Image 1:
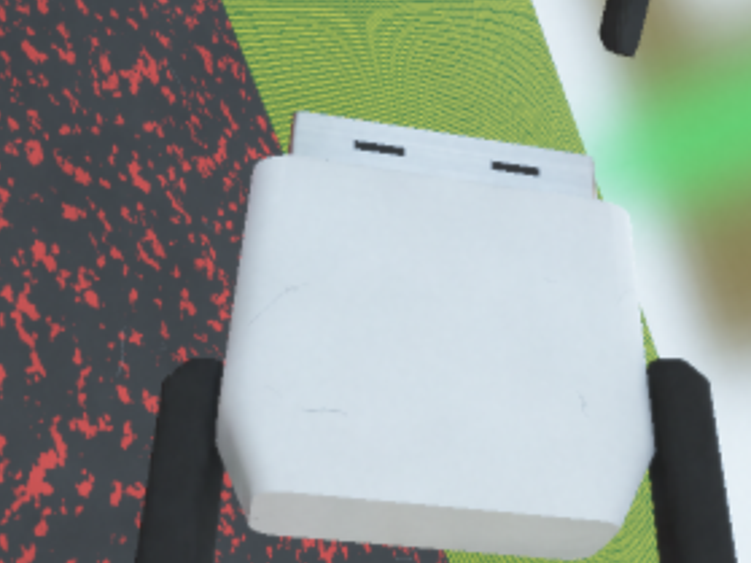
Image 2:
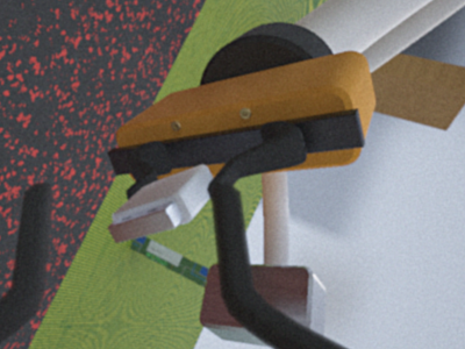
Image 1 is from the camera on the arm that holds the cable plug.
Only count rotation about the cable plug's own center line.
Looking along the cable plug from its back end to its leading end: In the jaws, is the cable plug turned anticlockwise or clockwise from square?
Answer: clockwise
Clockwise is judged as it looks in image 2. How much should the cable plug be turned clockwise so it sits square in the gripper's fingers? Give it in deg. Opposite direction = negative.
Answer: 11.8
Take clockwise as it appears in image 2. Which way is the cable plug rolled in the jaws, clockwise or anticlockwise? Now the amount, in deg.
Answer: anticlockwise, 11.8°
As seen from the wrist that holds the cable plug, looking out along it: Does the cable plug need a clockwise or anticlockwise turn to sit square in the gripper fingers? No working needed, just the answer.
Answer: anticlockwise
